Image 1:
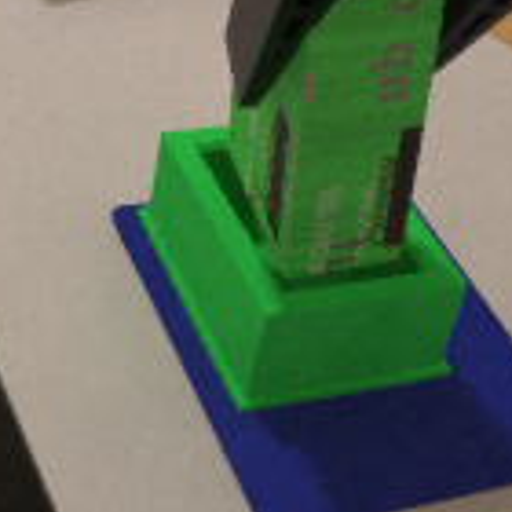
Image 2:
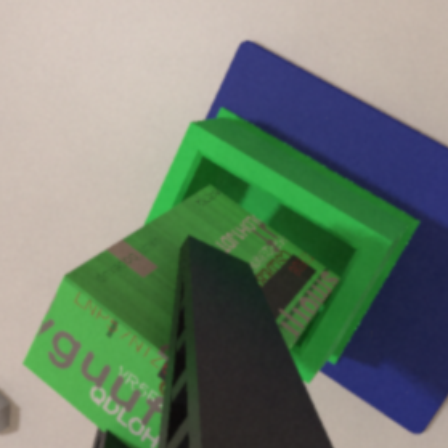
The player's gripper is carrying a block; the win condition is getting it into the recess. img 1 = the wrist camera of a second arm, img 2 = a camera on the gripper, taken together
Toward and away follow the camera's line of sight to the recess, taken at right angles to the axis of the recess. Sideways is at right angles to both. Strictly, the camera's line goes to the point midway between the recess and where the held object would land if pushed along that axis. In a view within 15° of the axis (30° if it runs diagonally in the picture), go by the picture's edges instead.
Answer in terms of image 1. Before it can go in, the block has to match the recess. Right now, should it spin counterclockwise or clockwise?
counterclockwise
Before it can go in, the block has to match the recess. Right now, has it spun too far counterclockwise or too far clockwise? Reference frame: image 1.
clockwise
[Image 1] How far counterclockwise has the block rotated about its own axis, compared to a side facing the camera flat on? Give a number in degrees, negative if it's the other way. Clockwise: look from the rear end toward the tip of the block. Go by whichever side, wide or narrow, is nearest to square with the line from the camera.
23
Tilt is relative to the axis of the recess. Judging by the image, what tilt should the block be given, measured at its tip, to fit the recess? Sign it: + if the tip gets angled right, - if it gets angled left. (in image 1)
-5°
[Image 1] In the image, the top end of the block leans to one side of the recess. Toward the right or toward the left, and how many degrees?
Toward the left, 5°
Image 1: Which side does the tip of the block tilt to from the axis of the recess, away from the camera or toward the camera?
Away
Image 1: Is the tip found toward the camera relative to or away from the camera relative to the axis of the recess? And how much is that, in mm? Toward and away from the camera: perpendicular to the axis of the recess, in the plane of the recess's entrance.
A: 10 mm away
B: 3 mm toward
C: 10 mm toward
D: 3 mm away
B
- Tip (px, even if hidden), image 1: [310, 203]
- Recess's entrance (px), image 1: [308, 204]
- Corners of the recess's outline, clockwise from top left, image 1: [200, 146], [328, 133], [424, 267], [284, 287]
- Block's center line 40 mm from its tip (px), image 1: [329, 42]
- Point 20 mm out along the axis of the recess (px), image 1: [327, 124]
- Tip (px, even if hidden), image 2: [252, 265]
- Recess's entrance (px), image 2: [249, 252]
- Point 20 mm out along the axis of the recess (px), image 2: [218, 270]
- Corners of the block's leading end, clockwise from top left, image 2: [211, 186], [338, 277], [292, 342], [174, 253]
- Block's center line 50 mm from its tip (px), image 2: [157, 354]
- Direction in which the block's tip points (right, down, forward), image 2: [0.42, -0.27, 0.86]
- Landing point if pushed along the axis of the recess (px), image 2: [255, 262]
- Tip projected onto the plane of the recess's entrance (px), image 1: [308, 214]
